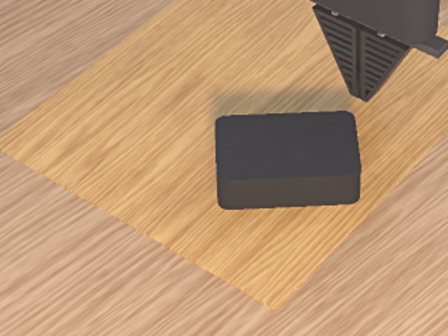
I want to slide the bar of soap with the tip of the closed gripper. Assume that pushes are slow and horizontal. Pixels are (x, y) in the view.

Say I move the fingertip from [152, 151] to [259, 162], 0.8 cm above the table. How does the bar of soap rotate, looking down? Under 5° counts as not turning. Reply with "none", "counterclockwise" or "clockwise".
none
